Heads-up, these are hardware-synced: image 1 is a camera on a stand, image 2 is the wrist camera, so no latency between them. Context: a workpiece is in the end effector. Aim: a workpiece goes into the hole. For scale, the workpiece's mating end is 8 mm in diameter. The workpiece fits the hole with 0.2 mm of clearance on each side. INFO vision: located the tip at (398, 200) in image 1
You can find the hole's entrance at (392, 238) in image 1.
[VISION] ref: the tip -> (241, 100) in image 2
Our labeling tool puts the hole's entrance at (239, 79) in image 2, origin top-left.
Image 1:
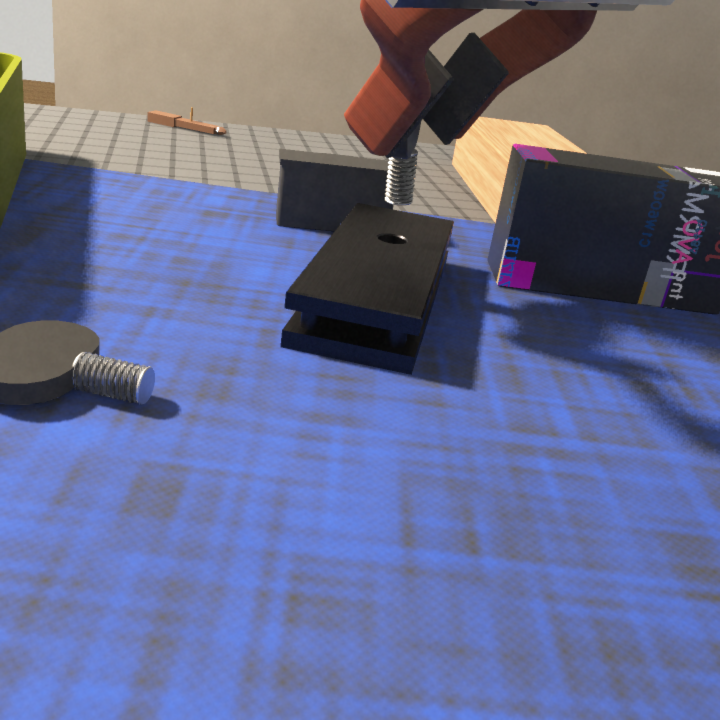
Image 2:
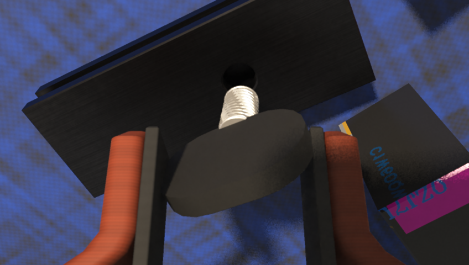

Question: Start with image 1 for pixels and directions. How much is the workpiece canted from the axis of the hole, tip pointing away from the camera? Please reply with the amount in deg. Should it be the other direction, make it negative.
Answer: +4.9
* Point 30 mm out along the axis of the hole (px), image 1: (409, 132)
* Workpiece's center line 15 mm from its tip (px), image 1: (404, 147)
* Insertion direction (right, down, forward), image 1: [-0.13, 0.89, 0.44]
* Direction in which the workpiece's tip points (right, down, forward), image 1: [-0.07, 0.85, 0.52]
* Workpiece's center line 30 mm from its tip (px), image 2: (231, 182)
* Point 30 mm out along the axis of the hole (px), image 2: (246, 146)
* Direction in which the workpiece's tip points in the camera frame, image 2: [0.07, -0.51, 0.86]
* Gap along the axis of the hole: 11.1 mm
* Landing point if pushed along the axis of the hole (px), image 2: (239, 80)
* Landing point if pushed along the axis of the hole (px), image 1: (392, 238)
